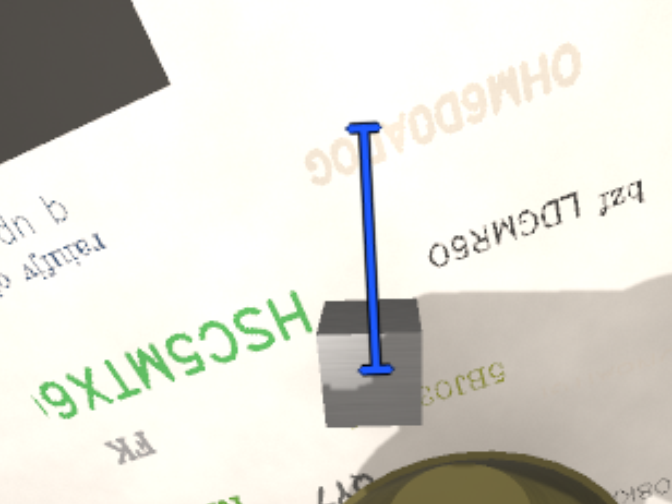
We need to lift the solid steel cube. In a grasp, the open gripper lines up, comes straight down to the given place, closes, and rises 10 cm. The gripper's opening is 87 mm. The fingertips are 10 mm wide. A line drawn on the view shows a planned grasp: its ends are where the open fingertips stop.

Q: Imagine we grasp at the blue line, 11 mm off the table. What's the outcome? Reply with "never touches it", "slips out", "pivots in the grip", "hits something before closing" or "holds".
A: hits something before closing
